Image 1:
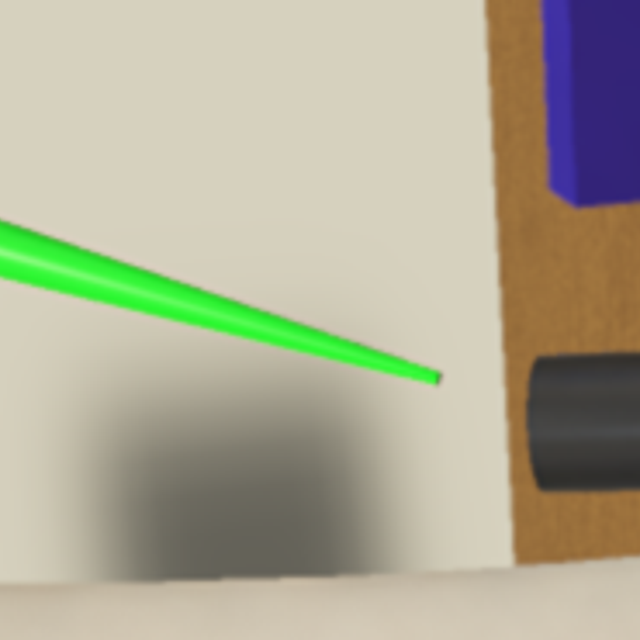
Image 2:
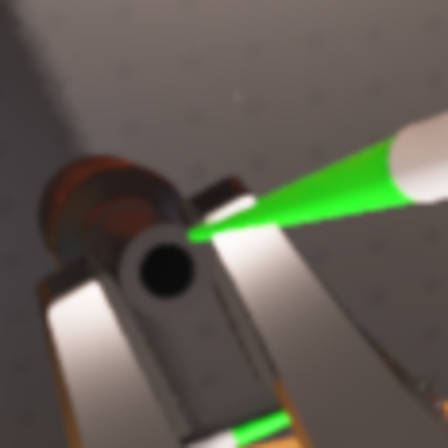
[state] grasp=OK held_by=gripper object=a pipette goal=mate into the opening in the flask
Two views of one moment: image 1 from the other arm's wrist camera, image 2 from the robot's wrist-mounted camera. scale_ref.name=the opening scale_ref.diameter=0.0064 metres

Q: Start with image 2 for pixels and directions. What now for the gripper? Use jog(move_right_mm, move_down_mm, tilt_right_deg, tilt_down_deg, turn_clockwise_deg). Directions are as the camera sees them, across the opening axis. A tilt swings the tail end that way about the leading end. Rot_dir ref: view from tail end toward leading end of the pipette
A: jog(-1.8, 4.7, -15, 10, 0)
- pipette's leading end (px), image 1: (439, 378)
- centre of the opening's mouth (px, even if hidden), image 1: (542, 423)
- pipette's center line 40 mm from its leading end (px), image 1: (13, 252)
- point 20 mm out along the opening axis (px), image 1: (294, 431)
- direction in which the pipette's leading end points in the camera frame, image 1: [0.93, 0.27, -0.26]
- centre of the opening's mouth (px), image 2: (167, 271)
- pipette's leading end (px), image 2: (193, 235)
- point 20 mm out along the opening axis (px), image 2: (188, 288)
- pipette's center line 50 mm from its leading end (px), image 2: (407, 167)
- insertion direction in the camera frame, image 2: [-0.28, 0.06, 0.96]
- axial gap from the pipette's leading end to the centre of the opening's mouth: 9.0 mm
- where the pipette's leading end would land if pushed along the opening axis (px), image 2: (183, 229)
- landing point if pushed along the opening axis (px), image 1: (549, 374)
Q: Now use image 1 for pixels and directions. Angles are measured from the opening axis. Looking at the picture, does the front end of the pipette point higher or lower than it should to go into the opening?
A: lower
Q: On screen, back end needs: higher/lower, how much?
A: Lower, 18°
